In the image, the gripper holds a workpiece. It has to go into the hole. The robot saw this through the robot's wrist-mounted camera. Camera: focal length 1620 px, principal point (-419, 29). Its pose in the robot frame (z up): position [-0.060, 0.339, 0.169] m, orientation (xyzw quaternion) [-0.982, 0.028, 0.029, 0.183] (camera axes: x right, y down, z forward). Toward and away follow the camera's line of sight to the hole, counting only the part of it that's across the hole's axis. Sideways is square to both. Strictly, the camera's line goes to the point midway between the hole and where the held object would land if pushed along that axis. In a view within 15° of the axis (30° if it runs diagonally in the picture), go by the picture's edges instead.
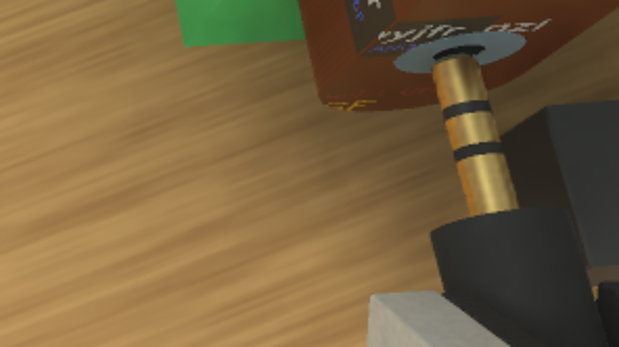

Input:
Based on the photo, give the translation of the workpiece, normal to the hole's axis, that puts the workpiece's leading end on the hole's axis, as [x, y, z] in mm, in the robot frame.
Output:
[1.7, 0.0, -2.0]
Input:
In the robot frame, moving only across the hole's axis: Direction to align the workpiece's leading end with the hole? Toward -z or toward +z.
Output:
-z
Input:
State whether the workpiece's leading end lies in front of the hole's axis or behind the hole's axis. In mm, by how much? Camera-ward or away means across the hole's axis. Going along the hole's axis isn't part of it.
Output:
2.6 mm in front
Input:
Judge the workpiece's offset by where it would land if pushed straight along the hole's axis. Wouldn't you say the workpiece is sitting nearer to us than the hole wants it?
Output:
Yes
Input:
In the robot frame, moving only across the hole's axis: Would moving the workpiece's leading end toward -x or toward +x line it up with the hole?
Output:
+x
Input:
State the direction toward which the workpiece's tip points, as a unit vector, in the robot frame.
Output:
[-0.02, 1.00, -0.01]
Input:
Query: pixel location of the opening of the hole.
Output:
(458, 52)
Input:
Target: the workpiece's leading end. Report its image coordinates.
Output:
(452, 58)
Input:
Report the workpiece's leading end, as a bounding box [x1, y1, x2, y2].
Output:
[436, 53, 468, 64]
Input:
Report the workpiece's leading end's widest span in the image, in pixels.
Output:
33
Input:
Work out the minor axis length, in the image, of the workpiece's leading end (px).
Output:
8
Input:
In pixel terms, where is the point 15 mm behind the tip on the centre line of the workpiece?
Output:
(501, 236)
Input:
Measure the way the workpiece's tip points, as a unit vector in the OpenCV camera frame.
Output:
[-0.06, -0.93, 0.37]
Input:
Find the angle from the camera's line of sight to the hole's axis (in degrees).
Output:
73
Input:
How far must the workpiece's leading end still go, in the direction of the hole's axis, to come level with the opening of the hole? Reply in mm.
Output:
1.2 mm
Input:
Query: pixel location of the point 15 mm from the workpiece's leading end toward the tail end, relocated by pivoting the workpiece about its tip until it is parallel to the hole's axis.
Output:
(497, 236)
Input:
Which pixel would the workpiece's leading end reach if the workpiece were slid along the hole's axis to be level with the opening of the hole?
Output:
(448, 45)
